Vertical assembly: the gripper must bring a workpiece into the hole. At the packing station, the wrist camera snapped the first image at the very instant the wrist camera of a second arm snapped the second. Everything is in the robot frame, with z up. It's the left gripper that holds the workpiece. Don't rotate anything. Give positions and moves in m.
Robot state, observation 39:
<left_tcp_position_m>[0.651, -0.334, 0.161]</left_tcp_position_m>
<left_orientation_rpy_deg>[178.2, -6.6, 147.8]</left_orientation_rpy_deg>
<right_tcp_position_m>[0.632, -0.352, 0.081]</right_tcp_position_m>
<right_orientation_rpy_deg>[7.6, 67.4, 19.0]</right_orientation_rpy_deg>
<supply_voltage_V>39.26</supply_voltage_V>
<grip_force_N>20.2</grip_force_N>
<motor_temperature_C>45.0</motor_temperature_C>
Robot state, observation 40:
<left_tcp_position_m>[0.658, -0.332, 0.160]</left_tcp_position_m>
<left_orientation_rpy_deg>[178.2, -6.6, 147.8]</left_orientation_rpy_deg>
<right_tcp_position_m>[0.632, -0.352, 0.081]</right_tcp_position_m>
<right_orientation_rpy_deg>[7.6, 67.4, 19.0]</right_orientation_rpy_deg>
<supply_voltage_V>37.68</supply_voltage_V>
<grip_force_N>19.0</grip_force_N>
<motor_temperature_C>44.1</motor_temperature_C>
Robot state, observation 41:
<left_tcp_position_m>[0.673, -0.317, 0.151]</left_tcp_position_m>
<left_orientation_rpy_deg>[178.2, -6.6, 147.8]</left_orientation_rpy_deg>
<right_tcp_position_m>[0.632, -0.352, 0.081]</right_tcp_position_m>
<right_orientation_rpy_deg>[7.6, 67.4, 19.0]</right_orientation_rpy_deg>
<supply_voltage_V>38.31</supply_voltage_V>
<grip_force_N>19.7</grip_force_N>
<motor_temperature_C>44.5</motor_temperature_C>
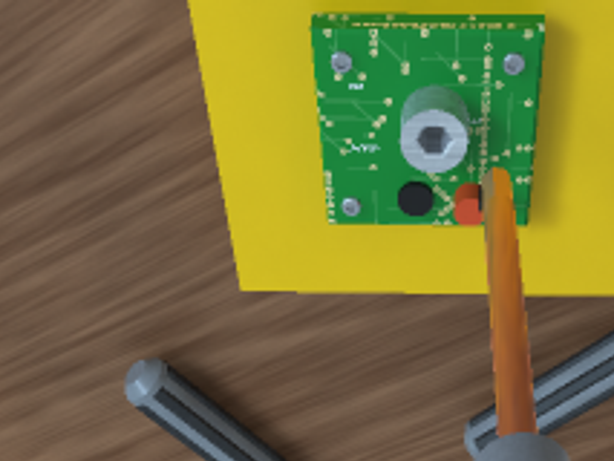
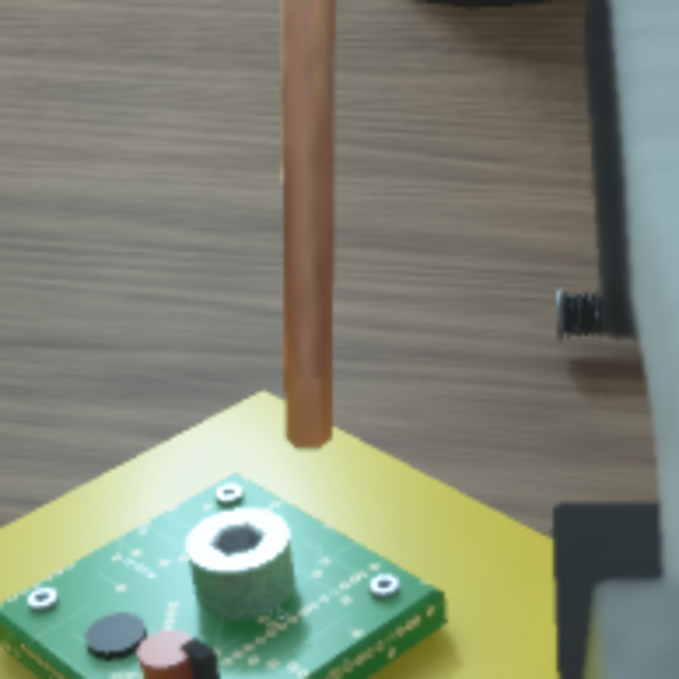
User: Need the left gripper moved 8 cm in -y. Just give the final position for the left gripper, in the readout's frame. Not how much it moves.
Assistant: [0.673, -0.397, 0.151]
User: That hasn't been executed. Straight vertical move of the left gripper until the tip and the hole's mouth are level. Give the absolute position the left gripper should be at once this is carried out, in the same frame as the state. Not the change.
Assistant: [0.673, -0.317, 0.133]
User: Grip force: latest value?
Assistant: 19.7 N
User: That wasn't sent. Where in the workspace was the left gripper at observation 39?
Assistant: [0.651, -0.334, 0.161]
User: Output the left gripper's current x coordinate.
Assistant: 0.673 m
